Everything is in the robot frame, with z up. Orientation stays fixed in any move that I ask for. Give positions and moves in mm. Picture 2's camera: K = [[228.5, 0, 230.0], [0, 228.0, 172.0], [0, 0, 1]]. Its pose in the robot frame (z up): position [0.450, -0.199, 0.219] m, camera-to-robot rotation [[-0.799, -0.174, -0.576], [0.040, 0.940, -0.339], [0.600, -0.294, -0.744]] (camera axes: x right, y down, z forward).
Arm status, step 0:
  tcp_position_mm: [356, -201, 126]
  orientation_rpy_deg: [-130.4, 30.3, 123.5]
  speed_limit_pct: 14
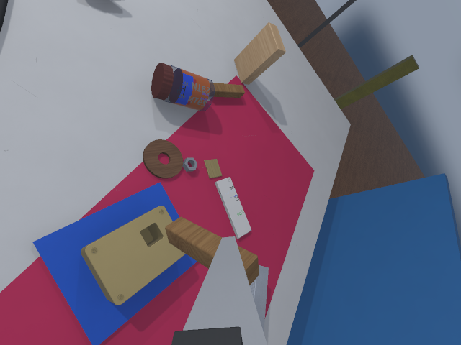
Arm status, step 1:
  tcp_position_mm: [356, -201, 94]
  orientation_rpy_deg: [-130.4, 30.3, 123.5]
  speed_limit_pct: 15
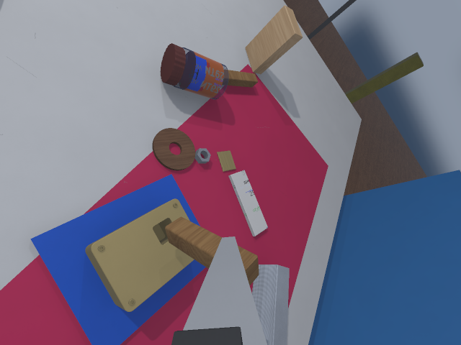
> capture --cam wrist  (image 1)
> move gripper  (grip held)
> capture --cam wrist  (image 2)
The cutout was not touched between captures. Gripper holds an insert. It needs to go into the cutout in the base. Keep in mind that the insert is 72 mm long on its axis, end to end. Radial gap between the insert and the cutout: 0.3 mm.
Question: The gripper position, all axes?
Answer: [356, -201, 94]
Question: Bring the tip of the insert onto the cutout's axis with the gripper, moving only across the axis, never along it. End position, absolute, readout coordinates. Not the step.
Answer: [357, -201, 94]
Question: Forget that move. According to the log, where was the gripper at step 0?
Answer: [356, -201, 126]
